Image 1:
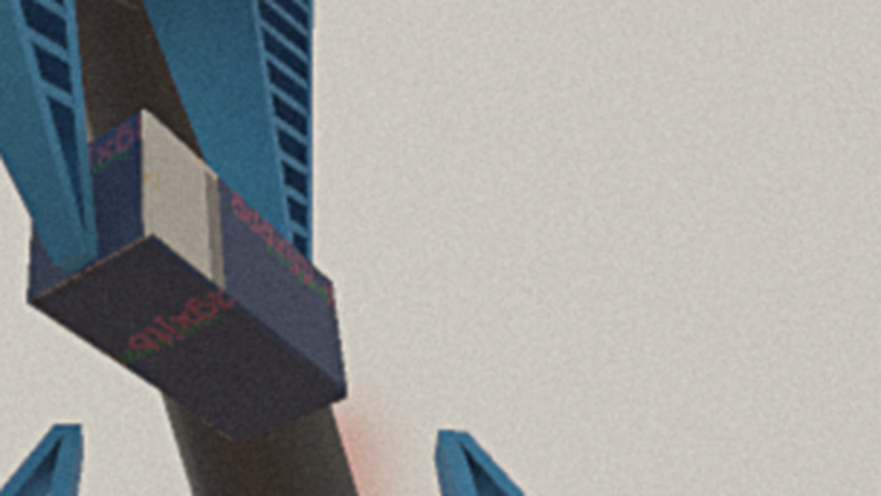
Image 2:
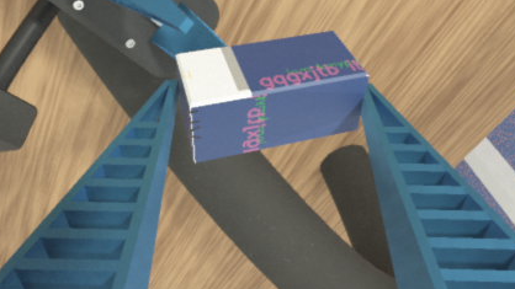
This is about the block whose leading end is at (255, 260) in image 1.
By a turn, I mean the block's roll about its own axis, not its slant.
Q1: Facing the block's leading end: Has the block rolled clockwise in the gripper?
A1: yes
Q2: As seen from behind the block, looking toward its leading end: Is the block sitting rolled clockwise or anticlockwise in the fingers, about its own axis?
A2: anticlockwise
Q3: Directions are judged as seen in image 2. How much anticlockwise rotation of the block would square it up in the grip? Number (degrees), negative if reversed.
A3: -17
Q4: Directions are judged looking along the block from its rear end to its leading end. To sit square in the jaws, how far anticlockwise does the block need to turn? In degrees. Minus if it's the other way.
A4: -17
